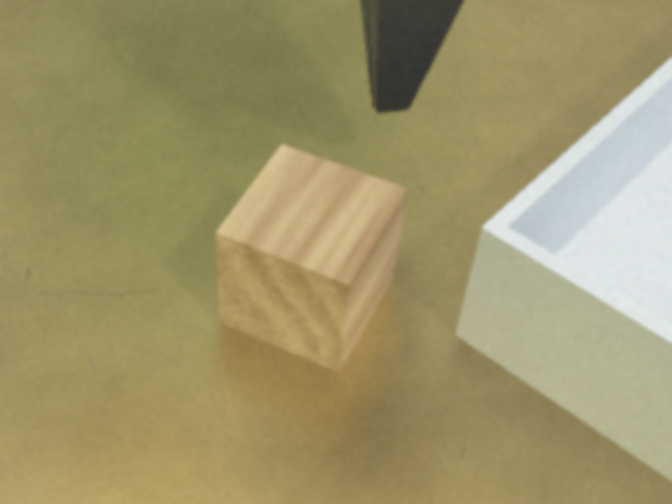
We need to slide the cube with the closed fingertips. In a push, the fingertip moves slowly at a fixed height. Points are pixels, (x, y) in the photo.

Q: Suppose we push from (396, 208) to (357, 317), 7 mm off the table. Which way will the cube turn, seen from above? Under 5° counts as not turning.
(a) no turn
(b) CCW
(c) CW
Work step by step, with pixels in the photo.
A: In the photo, it goes mostly down.
The center of mass is at (310, 257). Projected to the push's height, it's at (308, 284).
The push's line passes right of the center of mass.
Pushing down, right of the center of mass, turns it clockwise.
Answer: c
